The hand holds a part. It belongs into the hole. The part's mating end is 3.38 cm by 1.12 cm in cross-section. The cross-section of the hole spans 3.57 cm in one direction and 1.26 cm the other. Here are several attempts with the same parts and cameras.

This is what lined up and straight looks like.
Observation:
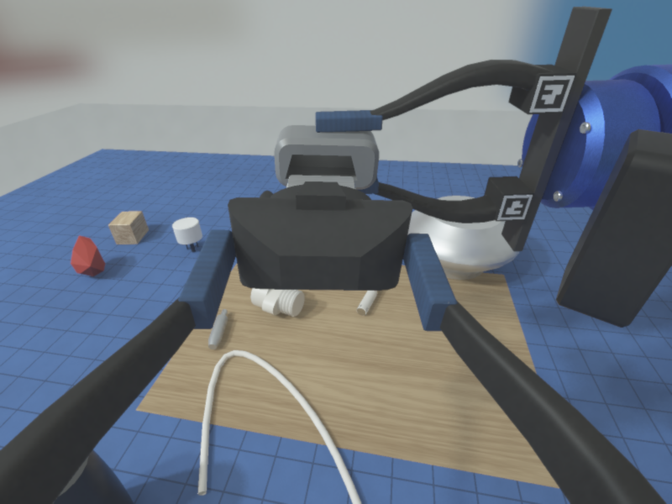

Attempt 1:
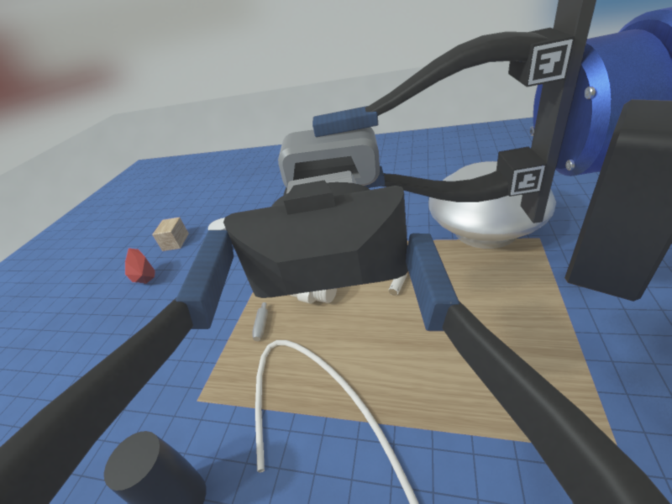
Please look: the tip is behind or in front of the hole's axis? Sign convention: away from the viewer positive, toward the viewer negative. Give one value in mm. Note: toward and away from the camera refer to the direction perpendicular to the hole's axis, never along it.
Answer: -5.9
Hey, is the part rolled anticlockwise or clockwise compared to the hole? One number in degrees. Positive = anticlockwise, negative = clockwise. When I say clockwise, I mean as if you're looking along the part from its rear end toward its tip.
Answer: +3
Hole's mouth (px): (324, 170)
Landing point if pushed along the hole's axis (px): (322, 159)

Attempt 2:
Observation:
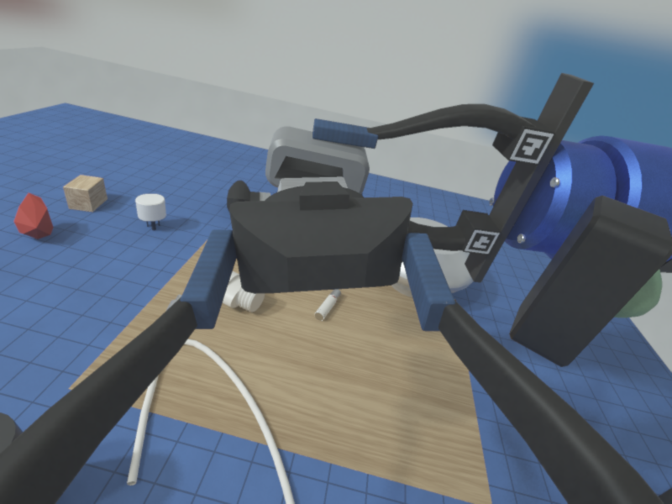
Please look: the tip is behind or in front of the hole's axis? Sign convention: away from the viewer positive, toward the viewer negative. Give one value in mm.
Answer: -2.8
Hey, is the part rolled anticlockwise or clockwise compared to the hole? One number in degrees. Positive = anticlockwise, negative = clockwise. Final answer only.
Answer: +11
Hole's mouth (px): (312, 173)
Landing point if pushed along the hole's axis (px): (313, 168)

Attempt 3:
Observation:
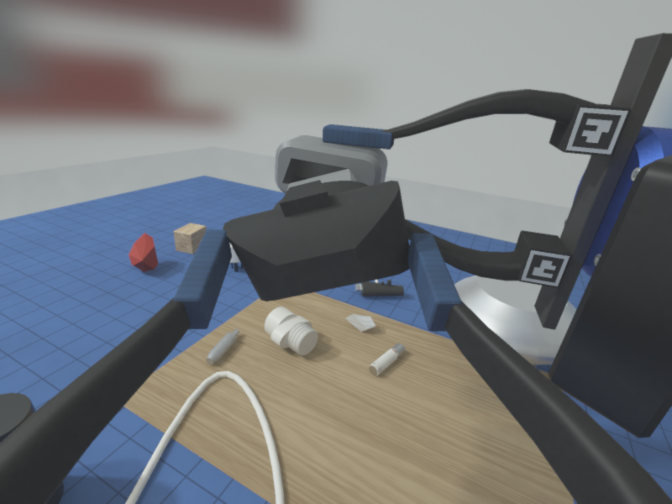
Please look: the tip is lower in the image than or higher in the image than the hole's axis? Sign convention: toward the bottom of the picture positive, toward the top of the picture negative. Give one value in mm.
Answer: +2.3
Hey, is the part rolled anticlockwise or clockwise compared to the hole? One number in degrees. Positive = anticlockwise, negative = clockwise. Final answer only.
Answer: +20
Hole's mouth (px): (318, 176)
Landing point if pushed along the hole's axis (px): (327, 182)

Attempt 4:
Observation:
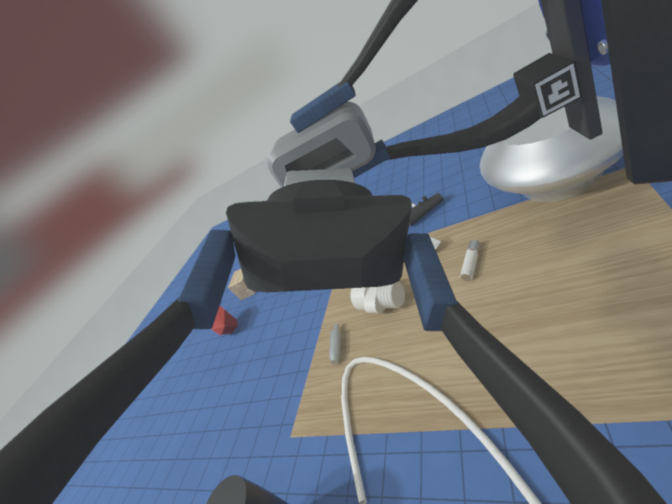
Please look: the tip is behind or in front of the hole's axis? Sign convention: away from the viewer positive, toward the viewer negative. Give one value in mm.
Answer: +0.5
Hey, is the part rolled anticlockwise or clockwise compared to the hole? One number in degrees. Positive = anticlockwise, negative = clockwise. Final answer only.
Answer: -27
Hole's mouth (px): (316, 163)
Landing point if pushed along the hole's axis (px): (321, 164)

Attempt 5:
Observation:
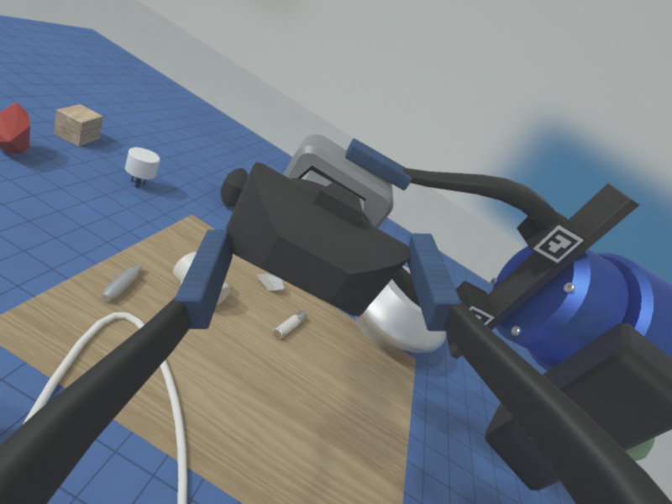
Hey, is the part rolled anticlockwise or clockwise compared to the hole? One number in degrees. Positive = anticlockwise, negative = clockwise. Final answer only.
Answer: +3
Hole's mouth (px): (332, 193)
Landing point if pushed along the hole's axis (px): (332, 193)

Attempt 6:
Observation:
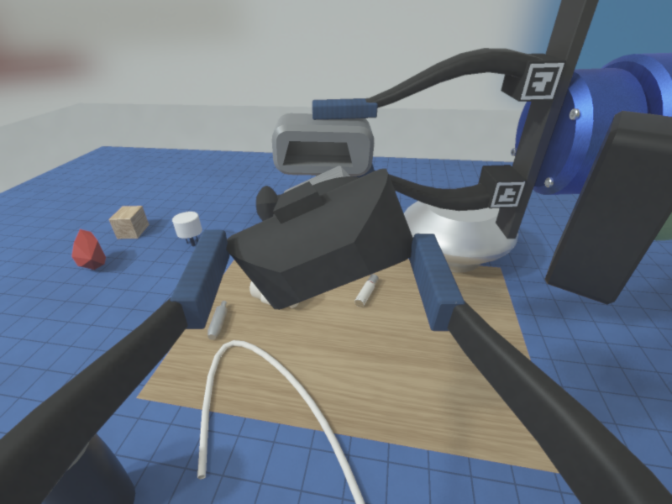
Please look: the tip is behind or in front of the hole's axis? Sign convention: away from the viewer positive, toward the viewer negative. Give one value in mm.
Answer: +4.2
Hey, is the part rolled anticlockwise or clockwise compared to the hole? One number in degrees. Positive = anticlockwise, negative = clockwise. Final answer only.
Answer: +26
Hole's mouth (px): (318, 154)
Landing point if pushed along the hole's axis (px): (318, 162)

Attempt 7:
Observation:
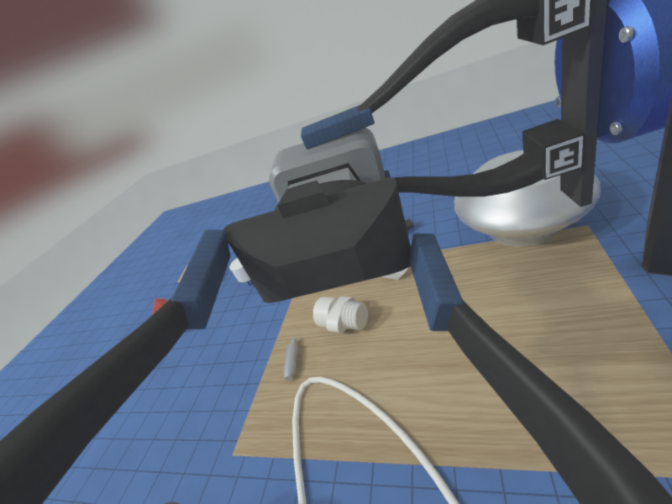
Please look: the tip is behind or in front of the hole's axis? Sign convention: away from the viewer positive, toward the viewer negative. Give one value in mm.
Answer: -0.1
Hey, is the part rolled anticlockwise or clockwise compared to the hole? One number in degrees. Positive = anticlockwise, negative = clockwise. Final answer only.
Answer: 0
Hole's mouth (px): (322, 184)
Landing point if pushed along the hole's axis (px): (322, 184)
